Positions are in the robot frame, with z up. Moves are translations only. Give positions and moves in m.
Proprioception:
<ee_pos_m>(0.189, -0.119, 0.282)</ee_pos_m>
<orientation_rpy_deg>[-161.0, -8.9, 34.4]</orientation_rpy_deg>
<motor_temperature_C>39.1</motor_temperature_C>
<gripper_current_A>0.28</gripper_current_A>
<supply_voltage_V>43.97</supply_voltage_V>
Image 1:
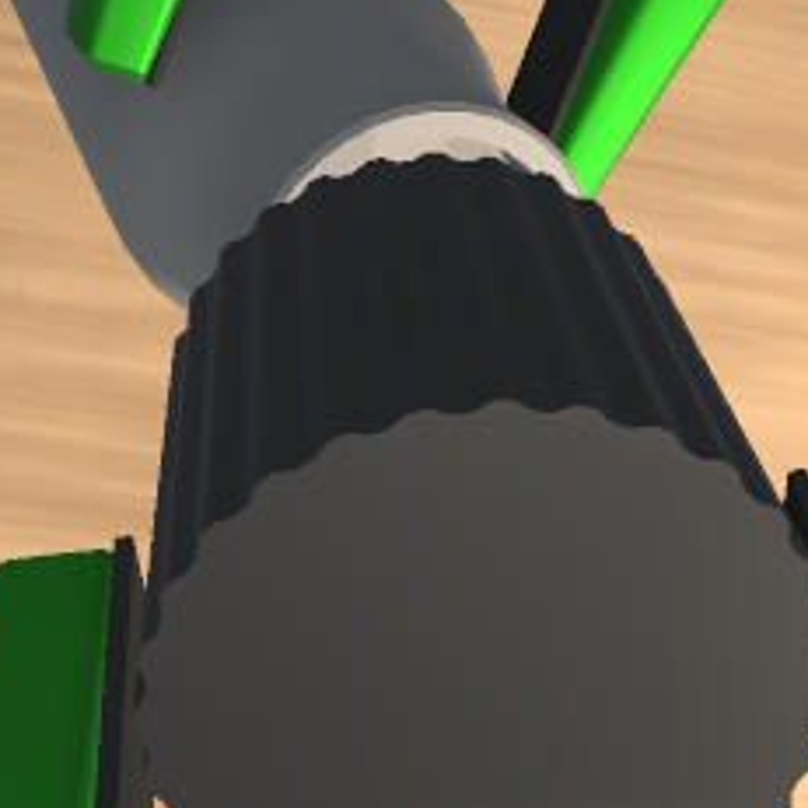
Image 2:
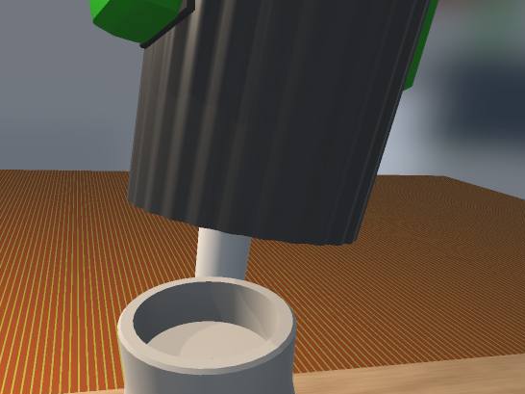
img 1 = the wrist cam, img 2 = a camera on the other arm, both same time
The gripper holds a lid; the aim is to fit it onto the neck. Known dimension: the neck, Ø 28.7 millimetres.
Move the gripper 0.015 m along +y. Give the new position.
(0.189, -0.104, 0.282)
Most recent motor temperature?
39.1 C
